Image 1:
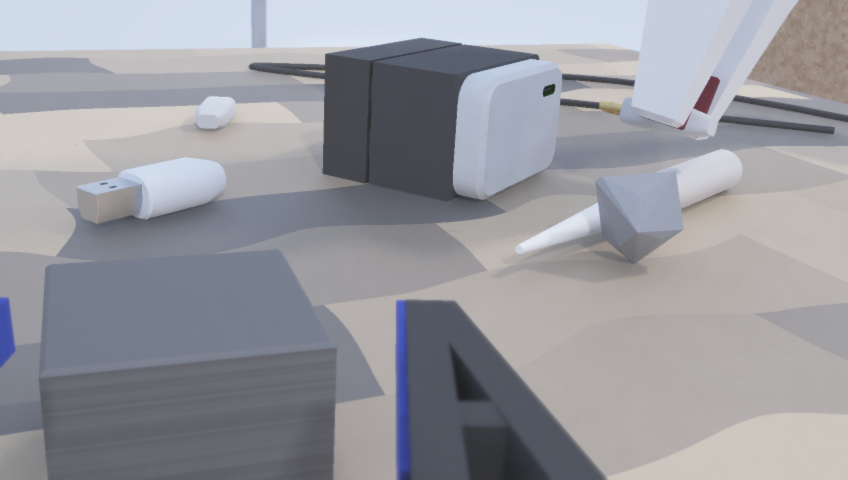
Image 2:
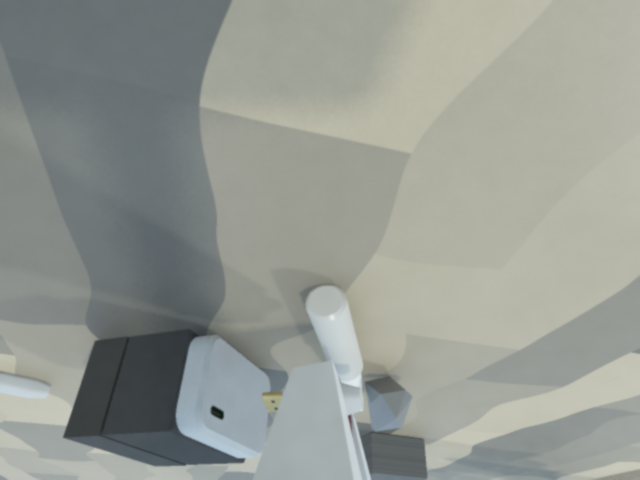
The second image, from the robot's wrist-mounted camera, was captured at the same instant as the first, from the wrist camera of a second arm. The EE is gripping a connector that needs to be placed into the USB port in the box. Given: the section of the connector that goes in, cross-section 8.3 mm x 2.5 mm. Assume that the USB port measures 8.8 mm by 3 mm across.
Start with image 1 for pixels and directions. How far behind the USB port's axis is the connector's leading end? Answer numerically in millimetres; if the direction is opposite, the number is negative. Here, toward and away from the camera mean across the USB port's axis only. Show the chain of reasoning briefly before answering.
Image 1: leading end at [604, 106], USB port at [549, 90]
Image 2: leading end at [265, 402], USB port at [217, 412]
Let g be the gap along the axis, d the offset away from image 1's camera, and s the offset downward in image 1
s ≈ 2.1 mm
In image 1 it looks 15.9 mm out along the axis: 0.92 g + 0.38 d = 15.9
In image 2 it looks 14.8 mm out along the axis: 0.86 g - 0.45 d + 0.24 s = 14.8
Solving: g = 17.0 mm, d = 0.7 mm
So: 0.7
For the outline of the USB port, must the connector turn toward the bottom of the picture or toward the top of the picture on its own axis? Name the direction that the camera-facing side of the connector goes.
Down
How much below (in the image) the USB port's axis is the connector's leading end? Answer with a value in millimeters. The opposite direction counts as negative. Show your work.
Leading end at [604, 106], USB port at [549, 90]
Gap along the axis ≈ 16.9 mm
Pushed straight in, it lands at [548, 97]
Its miss has a component of 7.5 px toward the bottom of the picture
Scale that way ≈ 3.58 px/mm
Offset = 7.5 / 3.58 = 2.1 mm
So: 2.1
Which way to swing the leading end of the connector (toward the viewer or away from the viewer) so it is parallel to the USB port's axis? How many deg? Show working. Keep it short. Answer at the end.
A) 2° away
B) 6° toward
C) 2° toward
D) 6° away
If it were straight, the connector would be seen about 71° from end-on
It's seen about 65° from end-on
Its tail end leans 71 - 65 = 6° toward the viewer, so its leading end points away from the viewer
So: B
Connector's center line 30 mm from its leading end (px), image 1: [709, 126]
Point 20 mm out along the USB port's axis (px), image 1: [616, 100]
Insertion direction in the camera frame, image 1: [-0.86, -0.22, 0.47]
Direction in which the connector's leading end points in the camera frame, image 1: [-0.80, -0.24, 0.55]
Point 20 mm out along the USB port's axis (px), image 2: [273, 408]
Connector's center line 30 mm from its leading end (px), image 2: [359, 398]
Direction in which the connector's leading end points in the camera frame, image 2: [-0.97, 0.10, 0.20]
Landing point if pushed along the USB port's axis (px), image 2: [218, 405]
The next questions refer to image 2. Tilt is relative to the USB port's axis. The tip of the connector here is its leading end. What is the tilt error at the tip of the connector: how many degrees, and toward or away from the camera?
6° toward the camera
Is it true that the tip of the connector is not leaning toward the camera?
No
